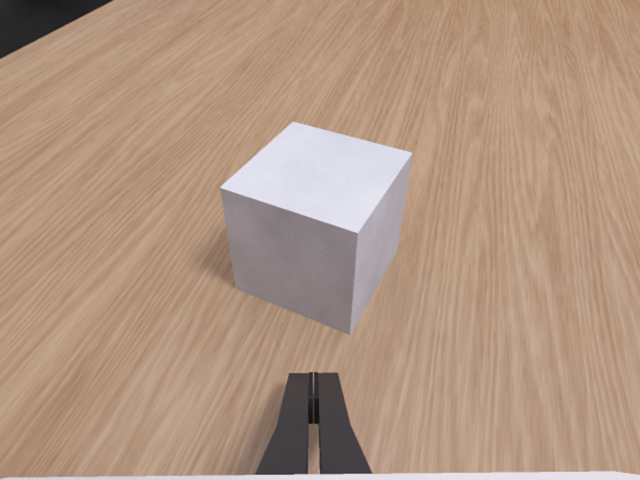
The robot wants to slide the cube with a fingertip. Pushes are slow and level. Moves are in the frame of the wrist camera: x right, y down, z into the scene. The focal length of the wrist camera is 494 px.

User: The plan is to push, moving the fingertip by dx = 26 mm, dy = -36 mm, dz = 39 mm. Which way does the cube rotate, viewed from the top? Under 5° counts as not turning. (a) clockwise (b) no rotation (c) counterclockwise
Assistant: c

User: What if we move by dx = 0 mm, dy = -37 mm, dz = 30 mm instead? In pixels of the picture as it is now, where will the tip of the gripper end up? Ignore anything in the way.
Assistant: (314, 267)

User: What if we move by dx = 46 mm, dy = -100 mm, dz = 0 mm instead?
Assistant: (451, 84)

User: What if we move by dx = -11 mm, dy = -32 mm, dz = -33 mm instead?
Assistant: (272, 299)
